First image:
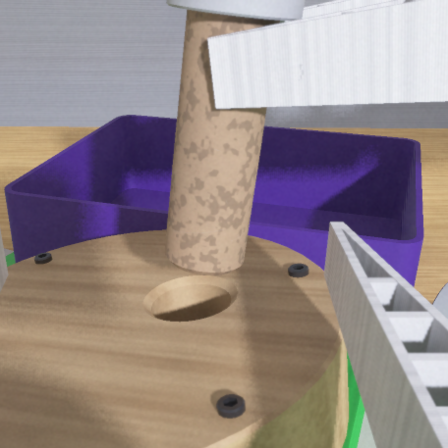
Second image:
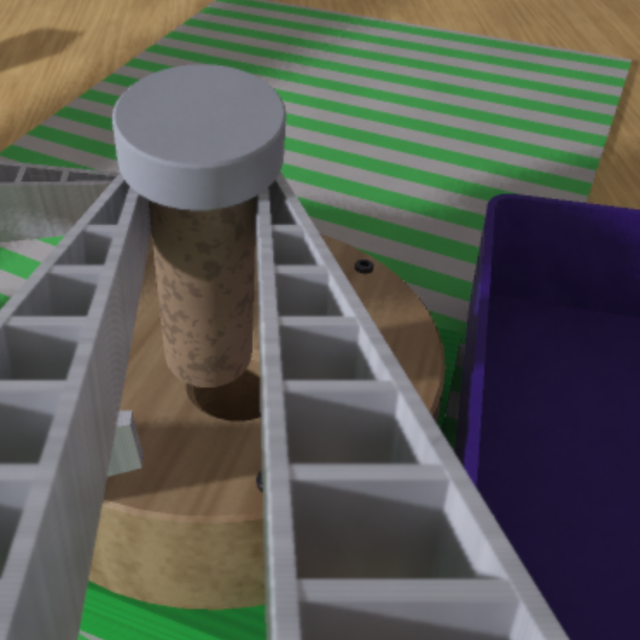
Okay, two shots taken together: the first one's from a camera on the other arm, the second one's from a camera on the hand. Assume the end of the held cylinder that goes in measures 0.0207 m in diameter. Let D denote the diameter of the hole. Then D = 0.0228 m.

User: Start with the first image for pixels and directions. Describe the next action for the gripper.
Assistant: Tilt the held cylinder's tail end 14° left, pivoting on its tip. Shift the held cylinder 5 mm left and 7 mm away from the camera. Then guide it straight in.
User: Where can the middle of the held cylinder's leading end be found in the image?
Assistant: [203, 261]
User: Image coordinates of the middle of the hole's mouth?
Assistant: [190, 296]
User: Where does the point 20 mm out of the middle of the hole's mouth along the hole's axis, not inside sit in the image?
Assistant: [180, 231]
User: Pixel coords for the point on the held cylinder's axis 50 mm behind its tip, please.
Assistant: [227, 62]
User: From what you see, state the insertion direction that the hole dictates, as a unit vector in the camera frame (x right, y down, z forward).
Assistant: [0.13, 0.90, 0.42]
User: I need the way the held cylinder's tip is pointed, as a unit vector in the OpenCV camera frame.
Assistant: [-0.11, 0.90, 0.41]
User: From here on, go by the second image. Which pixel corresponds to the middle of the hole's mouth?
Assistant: [238, 382]
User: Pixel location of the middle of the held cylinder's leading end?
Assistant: [208, 354]
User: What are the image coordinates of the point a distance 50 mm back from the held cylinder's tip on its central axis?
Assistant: [202, 198]
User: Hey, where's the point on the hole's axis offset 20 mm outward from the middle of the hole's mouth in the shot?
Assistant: [238, 319]
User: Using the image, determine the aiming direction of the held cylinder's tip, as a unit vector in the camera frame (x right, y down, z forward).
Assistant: [-0.01, 0.73, 0.68]
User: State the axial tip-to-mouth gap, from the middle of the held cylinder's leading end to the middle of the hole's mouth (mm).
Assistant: 14 mm
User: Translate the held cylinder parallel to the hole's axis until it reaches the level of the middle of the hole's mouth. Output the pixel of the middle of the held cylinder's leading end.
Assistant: [209, 397]
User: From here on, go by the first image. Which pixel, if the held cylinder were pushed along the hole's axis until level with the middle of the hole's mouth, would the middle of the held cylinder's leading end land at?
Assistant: [210, 306]
